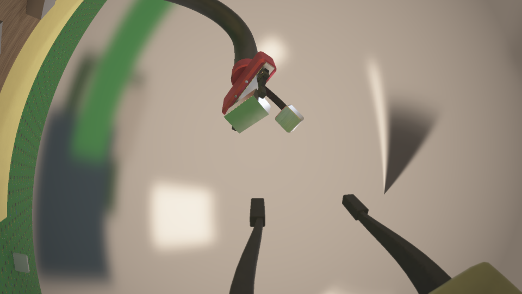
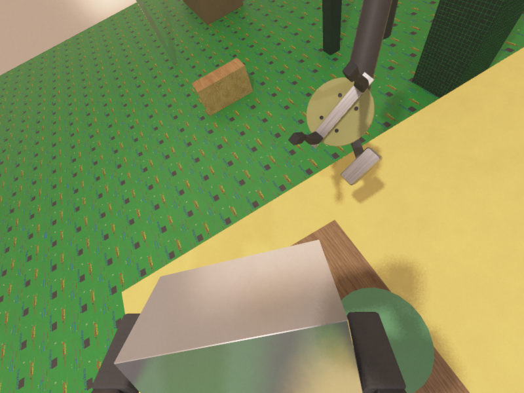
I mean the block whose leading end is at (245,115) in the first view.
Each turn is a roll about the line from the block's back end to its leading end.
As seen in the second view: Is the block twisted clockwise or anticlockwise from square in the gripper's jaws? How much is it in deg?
15.0° anticlockwise
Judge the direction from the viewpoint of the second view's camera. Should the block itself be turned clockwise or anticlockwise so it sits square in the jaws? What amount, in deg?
15.0° clockwise
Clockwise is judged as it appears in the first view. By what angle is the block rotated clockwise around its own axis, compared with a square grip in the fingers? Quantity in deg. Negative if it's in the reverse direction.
+15.0
